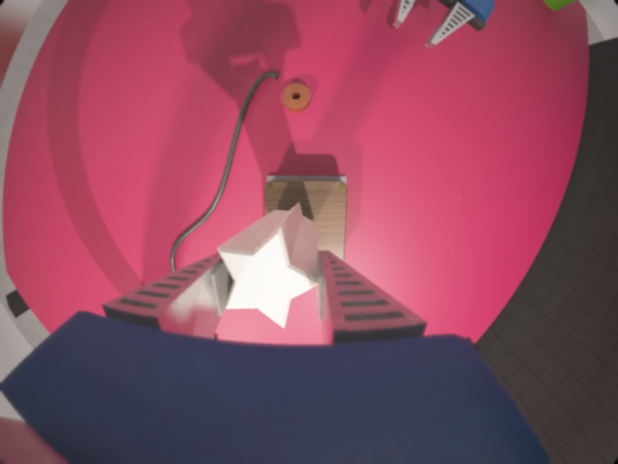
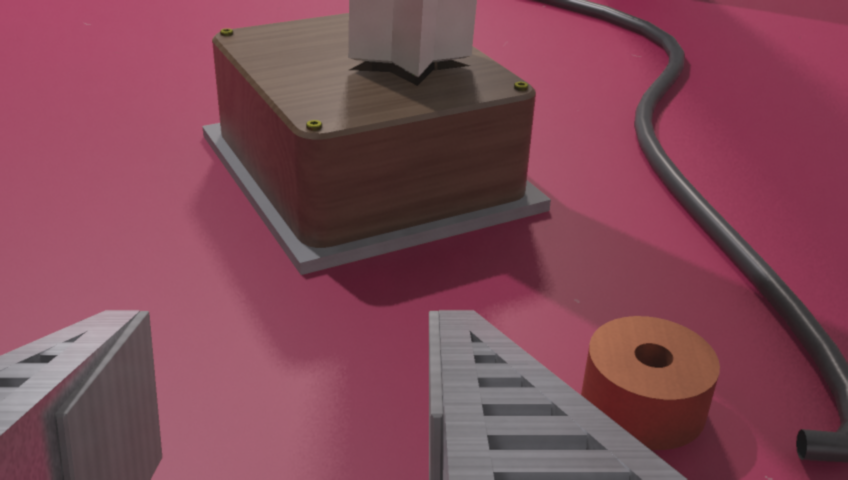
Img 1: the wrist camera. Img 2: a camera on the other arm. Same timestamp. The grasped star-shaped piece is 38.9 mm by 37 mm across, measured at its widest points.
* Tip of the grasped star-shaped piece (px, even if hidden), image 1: (293, 222)
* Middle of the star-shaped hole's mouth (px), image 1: (293, 221)
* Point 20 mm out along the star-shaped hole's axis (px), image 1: (291, 226)
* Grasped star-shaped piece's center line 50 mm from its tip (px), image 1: (288, 232)
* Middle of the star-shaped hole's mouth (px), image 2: (407, 60)
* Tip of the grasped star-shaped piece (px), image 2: (407, 51)
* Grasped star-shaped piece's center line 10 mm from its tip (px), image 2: (408, 21)
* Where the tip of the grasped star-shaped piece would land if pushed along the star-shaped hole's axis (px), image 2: (407, 60)
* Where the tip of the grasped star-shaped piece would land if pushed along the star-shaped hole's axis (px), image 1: (293, 221)
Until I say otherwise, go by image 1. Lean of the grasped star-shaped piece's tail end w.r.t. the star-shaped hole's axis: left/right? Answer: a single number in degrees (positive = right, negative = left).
0
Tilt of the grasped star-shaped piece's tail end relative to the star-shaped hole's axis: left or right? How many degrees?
0°
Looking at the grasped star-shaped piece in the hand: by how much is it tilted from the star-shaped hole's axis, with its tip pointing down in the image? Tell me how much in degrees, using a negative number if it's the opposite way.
3
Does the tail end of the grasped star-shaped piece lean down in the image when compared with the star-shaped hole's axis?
No
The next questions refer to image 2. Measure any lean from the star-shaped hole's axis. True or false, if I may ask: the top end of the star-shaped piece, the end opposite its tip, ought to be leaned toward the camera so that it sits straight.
False
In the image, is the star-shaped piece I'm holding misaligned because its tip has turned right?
No
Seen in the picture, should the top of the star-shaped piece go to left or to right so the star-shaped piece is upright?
left
